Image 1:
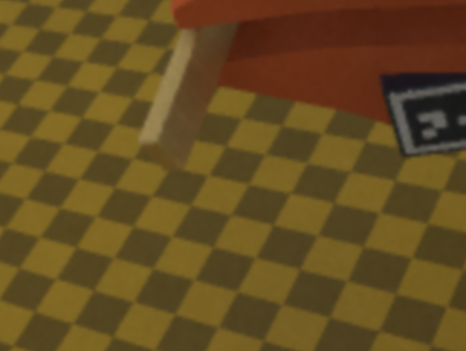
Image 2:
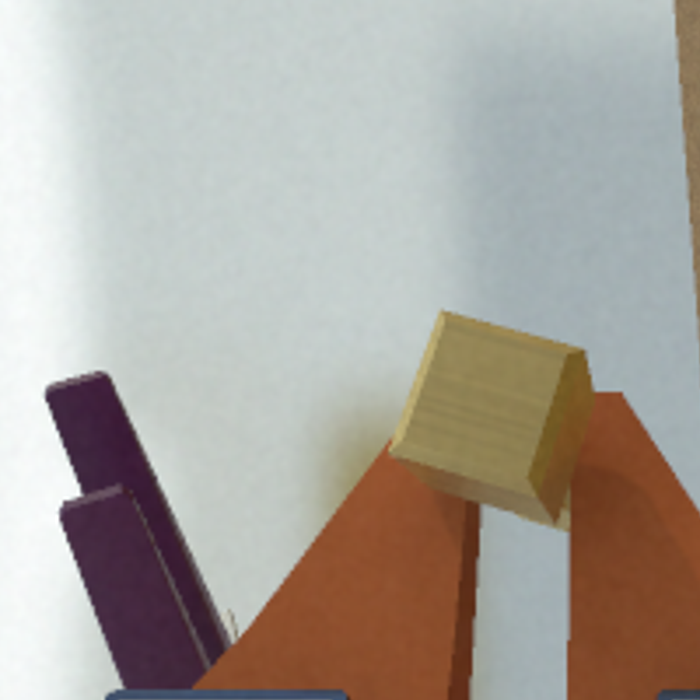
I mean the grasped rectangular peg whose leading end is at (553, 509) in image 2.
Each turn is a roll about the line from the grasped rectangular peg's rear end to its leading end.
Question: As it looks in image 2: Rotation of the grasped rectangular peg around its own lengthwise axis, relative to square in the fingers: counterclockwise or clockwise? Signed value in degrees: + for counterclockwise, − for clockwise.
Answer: -17
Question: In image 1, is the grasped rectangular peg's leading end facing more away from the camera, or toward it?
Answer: Toward
